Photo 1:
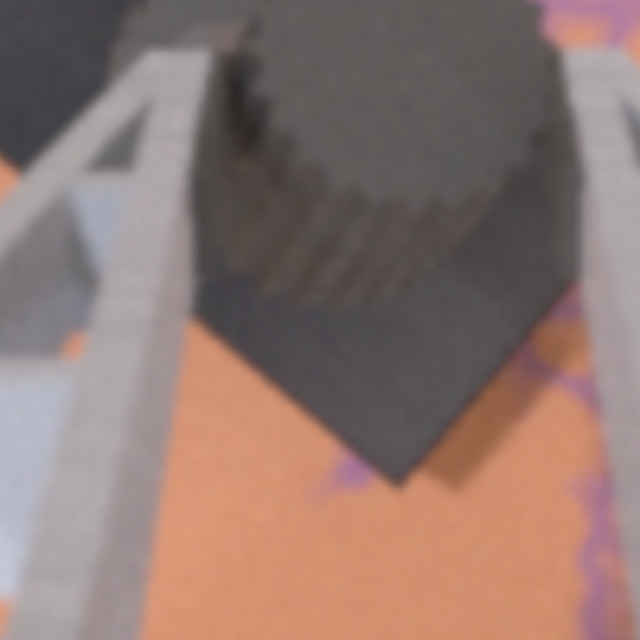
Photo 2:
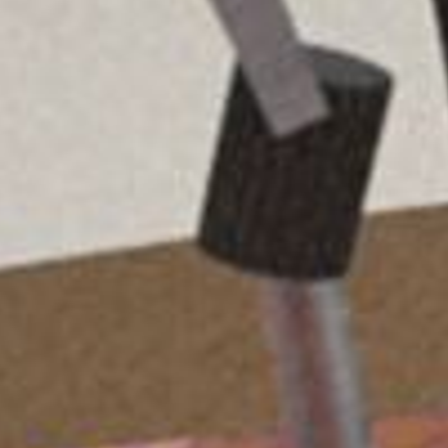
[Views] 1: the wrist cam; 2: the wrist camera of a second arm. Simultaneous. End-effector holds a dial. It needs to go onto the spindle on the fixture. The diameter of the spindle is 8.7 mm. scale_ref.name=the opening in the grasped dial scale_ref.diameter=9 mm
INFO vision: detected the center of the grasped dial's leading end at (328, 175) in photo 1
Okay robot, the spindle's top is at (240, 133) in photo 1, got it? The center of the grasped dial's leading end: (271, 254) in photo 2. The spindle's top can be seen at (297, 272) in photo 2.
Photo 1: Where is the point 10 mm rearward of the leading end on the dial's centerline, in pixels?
(365, 119)
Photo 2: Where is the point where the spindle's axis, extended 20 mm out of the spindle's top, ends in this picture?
(261, 79)
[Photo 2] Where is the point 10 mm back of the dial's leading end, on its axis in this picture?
(293, 158)
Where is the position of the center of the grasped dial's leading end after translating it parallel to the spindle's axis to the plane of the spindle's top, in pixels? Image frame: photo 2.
(277, 285)
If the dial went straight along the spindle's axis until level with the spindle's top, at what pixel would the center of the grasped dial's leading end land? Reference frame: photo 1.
(324, 169)
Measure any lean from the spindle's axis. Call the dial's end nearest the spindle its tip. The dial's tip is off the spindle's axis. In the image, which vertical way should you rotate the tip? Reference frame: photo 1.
Up
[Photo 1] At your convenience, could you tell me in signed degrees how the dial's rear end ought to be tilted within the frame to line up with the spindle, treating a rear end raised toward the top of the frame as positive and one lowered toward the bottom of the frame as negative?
-22°
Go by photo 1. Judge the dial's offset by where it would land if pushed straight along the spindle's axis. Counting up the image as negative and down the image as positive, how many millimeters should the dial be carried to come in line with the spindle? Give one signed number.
-2.1 mm
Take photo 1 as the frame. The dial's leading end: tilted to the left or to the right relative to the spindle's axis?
Left
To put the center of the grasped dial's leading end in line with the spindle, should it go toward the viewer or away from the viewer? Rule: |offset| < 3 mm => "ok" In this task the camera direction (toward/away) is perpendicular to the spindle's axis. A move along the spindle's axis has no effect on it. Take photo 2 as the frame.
Away
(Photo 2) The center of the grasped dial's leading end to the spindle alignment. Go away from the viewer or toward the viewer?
Away
